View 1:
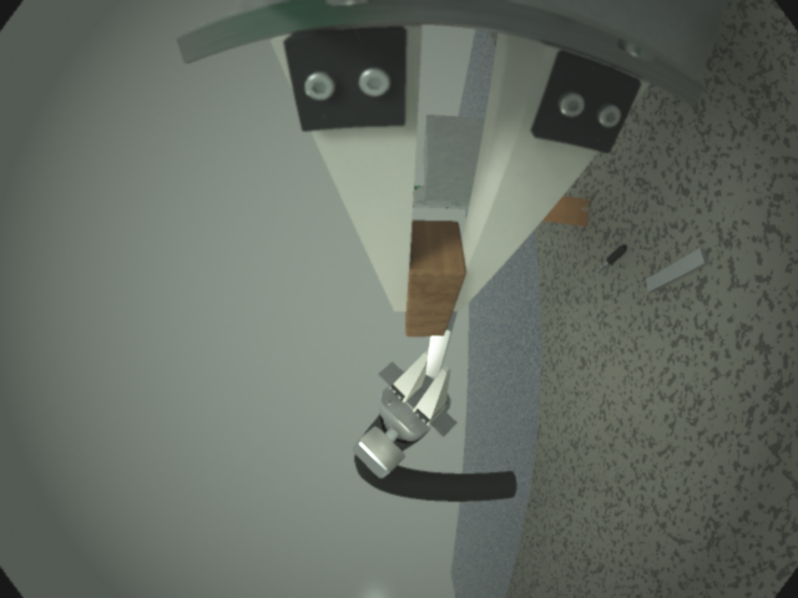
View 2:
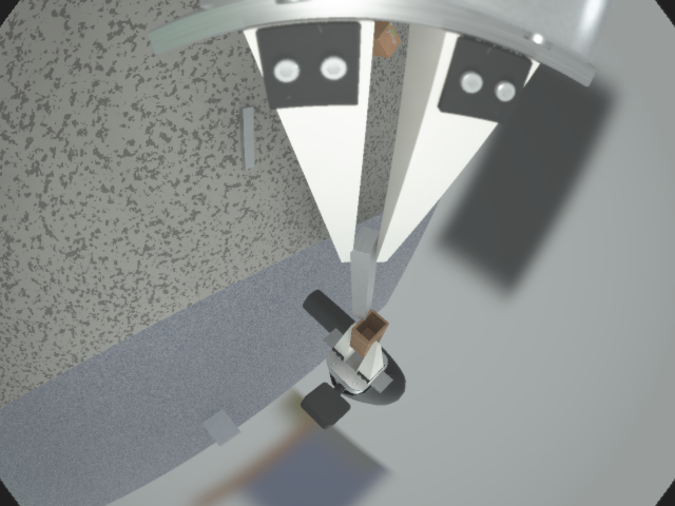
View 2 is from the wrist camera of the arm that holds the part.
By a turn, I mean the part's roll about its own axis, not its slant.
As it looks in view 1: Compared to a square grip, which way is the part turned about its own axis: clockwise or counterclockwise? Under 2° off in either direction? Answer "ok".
counterclockwise
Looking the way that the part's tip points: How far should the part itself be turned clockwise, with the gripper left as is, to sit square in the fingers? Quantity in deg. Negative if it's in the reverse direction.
-23.8
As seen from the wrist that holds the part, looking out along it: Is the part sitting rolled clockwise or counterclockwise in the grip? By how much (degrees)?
clockwise, 23.8°
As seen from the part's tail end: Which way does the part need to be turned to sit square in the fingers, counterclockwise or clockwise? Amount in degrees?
counterclockwise, 23.8°
